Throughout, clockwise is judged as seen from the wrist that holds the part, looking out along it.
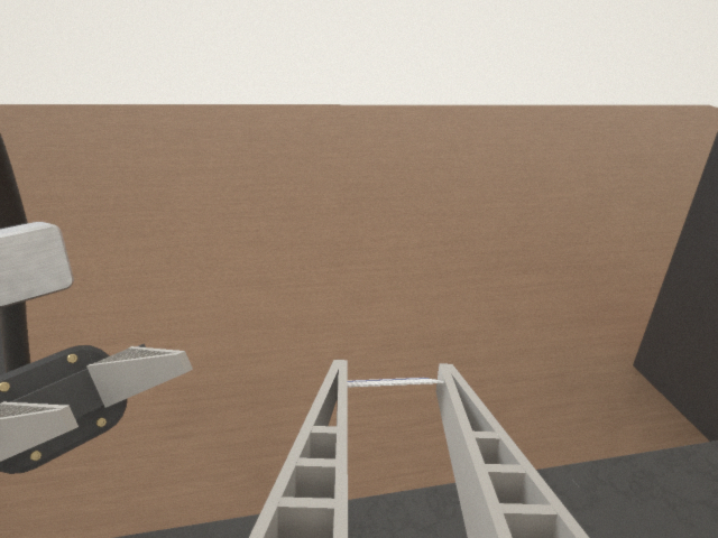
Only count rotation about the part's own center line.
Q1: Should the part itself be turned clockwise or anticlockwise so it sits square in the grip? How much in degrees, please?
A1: Clockwise, 4°
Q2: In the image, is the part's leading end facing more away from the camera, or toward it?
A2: Away
